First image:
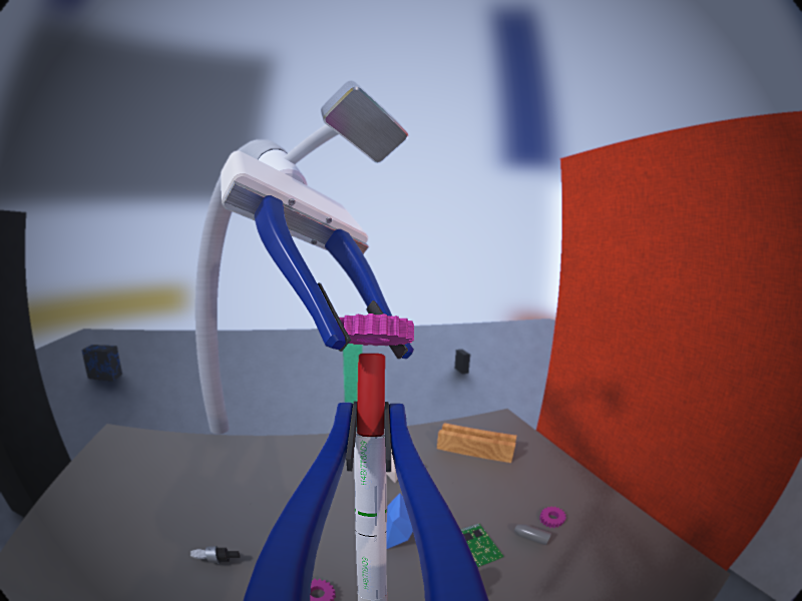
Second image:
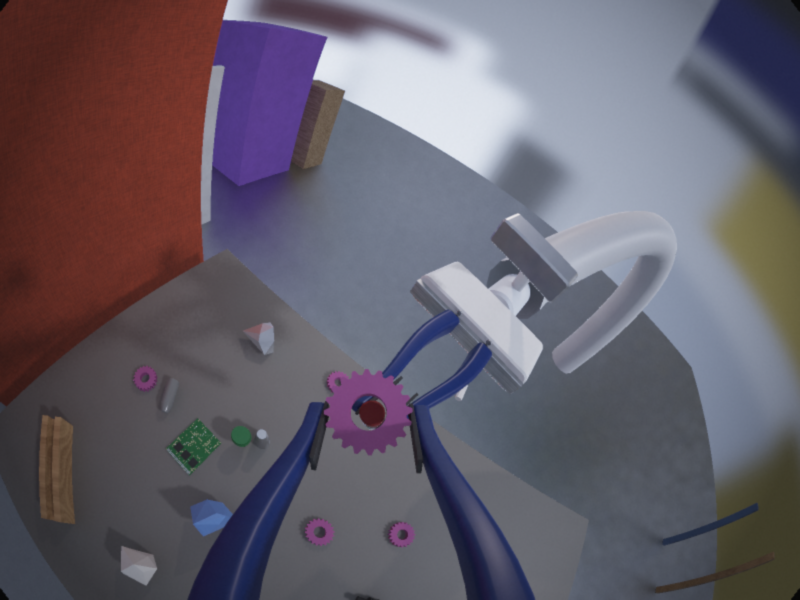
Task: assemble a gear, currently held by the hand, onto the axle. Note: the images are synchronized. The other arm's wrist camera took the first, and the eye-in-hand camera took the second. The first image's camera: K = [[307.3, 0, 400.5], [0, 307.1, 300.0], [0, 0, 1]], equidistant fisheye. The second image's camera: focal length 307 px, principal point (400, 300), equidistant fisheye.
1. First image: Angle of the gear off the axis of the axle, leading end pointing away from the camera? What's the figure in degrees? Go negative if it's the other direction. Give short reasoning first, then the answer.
Leading end at (373, 340)
10 mm back along its center line: (374, 319)
If it were straight, that would be at (374, 319)
The difference has a component of 0.0 px further from the camera
At about 0.46 px/mm, that's 0.0 / 0.46 = 0.0 mm
Its tail end leans asin(0.0 / 10) = 0° that way
Answer: 0
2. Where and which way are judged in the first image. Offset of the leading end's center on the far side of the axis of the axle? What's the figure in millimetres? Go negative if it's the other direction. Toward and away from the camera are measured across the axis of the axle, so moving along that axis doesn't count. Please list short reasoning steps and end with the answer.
Leading end at (373, 340), axle at (371, 354)
Gap along the axis ≈ 6.5 mm
Pushed straight on, it lands at (373, 354)
Its miss has a component of 0.3 px further from the camera
Scale that way ≈ 0.23 px/mm
Offset = 0.3 / 0.23 = 1.3 mm
Answer: 1.3
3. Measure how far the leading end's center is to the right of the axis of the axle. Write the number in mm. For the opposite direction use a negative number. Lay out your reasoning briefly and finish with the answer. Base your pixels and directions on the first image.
Leading end at (373, 340), axle at (371, 354)
Gap along the axis ≈ 6.5 mm
Pushed straight on, it lands at (373, 354)
Its miss has a component of 1.3 px to the right
Scale that way ≈ 2.2 px/mm
Offset = 1.3 / 2.2 = 0.6 mm
Answer: 0.6
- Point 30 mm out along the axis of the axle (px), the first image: (373, 290)
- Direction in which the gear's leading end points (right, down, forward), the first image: [-0.01, 0.96, -0.28]
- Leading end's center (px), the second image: (368, 413)
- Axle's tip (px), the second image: (372, 412)
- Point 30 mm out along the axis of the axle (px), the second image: (371, 407)
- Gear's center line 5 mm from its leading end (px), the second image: (368, 412)
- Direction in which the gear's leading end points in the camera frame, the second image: [-0.07, 0.42, 0.90]
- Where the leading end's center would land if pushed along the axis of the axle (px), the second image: (368, 414)
